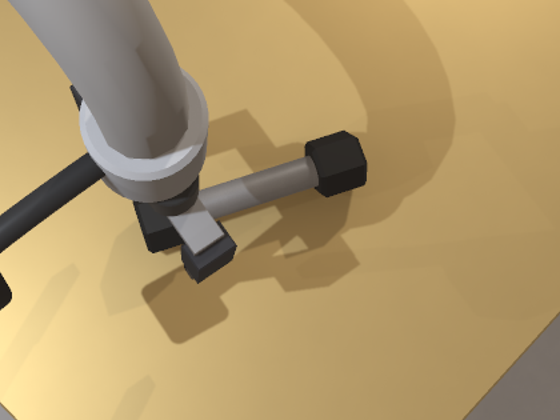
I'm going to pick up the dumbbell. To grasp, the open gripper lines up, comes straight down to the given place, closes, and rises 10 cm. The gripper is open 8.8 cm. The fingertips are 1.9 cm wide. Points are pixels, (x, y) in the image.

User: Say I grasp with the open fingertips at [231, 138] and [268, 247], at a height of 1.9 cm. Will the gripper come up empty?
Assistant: No
